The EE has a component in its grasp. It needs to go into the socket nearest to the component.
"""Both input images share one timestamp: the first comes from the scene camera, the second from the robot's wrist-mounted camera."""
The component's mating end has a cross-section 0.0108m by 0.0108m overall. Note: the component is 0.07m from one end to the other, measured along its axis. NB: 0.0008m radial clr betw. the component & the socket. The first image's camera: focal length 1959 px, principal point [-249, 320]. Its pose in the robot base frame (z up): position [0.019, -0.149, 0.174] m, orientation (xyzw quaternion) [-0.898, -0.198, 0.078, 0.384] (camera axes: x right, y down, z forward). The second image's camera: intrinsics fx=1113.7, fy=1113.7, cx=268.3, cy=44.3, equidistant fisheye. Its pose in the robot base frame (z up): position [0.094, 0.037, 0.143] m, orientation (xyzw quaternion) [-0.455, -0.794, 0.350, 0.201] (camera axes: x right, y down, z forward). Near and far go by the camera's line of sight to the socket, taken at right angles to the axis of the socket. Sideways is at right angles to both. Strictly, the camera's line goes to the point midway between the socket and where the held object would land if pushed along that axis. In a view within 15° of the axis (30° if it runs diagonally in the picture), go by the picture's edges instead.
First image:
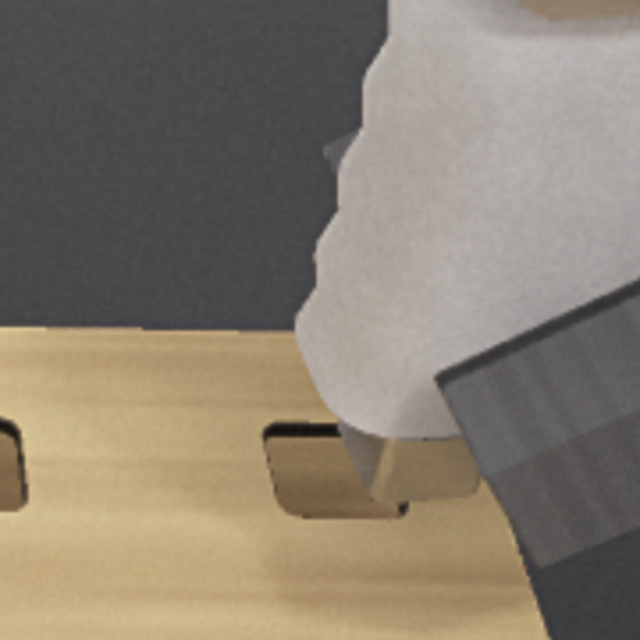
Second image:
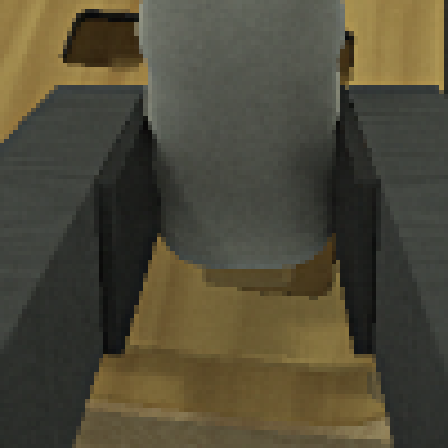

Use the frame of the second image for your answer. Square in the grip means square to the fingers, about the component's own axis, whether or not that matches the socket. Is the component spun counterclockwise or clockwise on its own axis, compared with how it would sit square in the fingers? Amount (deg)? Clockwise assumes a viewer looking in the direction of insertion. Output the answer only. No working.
0°
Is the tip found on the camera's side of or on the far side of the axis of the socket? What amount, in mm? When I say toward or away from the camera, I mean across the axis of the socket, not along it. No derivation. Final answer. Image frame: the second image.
Camera's side, 4.3 mm
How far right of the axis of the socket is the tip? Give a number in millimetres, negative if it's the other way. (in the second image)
-4.5
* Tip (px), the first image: [405, 460]
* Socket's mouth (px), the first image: [333, 469]
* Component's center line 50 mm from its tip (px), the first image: [559, 34]
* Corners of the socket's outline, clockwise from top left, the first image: [261, 423], [382, 425], [409, 518], [283, 515]
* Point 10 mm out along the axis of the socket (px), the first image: [356, 400]
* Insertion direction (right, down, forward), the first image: [-0.01, 0.72, 0.69]
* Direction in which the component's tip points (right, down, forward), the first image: [-0.01, 0.72, 0.69]
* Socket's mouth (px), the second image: [284, 252]
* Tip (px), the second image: [248, 251]
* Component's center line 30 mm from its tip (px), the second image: [244, 73]
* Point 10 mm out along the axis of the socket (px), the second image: [285, 203]
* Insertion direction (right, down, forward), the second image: [0.00, 0.74, 0.68]
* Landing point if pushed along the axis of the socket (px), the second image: [248, 279]
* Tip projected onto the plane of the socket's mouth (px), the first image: [390, 501]
